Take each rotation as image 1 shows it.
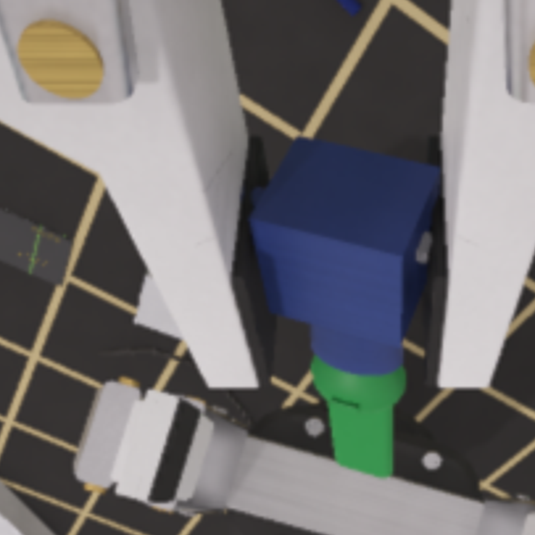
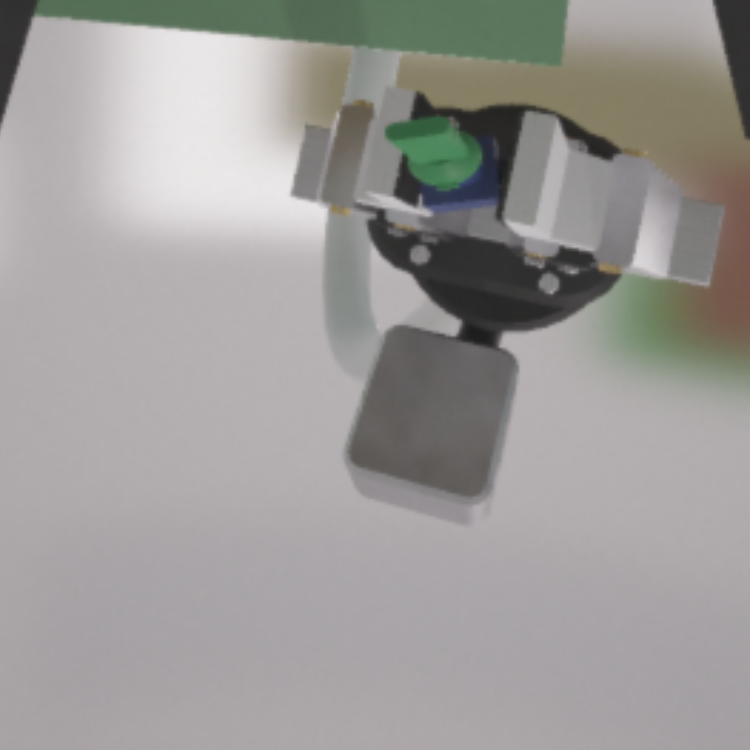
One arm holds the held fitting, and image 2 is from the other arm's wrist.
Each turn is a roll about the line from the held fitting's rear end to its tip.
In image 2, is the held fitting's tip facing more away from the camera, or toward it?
Toward
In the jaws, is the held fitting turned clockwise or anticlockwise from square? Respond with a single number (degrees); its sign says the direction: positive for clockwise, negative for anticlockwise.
18.6
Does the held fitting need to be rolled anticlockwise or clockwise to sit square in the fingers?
Anticlockwise
